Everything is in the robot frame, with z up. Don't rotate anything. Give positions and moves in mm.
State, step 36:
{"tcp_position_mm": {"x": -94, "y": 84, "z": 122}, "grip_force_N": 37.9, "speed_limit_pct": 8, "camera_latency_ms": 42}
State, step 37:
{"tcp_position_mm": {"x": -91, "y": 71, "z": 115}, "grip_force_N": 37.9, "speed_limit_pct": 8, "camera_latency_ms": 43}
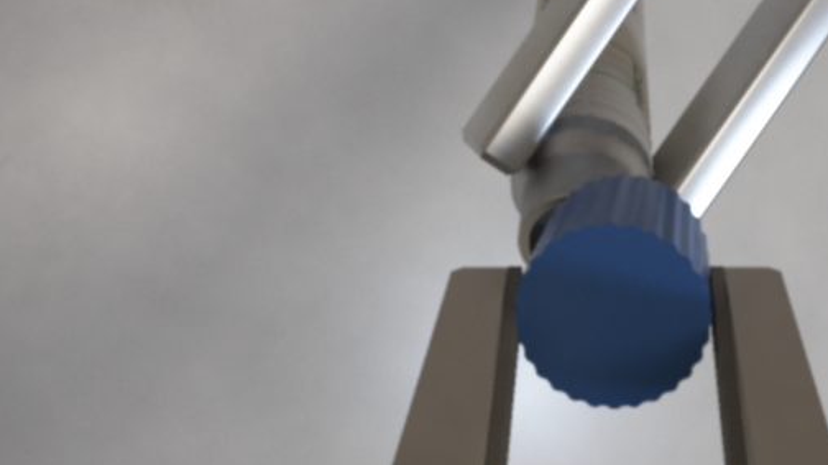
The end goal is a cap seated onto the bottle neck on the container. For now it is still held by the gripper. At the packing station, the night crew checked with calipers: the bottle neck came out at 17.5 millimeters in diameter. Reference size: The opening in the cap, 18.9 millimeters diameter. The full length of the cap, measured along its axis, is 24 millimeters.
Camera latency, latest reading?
43 ms

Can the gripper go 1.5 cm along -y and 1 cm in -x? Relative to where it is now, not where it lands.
{"x": -10, "y": -15, "z": 0}

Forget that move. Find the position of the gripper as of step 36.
{"x": -94, "y": 84, "z": 122}
